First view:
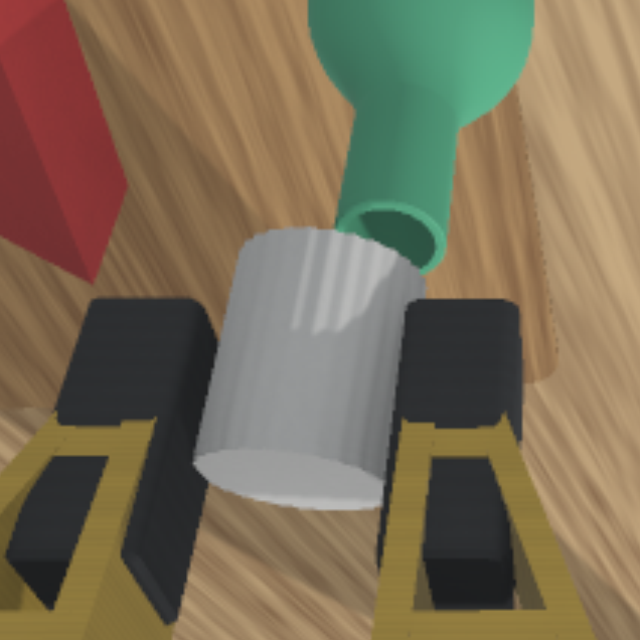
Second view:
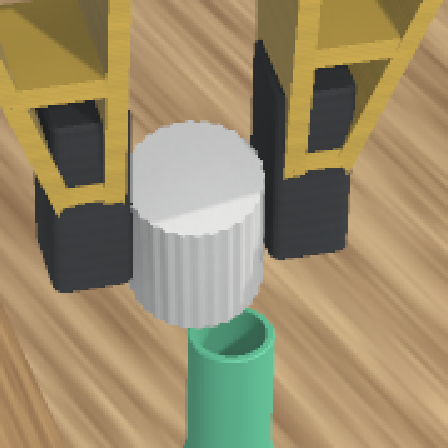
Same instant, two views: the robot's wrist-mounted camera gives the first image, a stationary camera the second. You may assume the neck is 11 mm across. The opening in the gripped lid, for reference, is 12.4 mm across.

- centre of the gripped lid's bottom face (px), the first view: (334, 273)
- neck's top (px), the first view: (389, 243)
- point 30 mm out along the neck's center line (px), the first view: (351, 502)
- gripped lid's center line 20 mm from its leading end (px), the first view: (295, 481)
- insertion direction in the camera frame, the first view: [-0.01, -0.79, 0.61]
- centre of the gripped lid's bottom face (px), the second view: (195, 272)
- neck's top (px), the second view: (231, 332)
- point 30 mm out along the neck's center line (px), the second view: (235, 141)
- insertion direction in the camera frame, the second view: [-0.02, 0.72, 0.70]
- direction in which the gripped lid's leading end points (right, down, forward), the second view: [0.00, 0.49, 0.87]
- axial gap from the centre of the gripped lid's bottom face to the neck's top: 8 mm
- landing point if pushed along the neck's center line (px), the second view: (194, 318)
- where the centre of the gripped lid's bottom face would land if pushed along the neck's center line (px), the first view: (344, 215)
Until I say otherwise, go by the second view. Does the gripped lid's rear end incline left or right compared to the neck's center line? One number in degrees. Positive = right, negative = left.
-1
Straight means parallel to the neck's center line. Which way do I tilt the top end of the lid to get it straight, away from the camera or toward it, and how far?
Away from the camera, 16 degrees
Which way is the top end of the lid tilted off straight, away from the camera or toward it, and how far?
Toward the camera, 16 degrees
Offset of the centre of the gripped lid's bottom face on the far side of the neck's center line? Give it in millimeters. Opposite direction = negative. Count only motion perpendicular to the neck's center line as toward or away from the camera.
3
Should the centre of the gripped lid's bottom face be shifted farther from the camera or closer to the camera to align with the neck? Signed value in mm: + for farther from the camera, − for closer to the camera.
-3
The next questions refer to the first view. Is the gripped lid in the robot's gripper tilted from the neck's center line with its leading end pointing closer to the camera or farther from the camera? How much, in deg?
closer, 16°
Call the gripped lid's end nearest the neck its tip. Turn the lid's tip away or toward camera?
away
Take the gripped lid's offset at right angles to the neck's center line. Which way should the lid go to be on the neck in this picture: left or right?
right
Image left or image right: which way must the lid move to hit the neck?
Image right
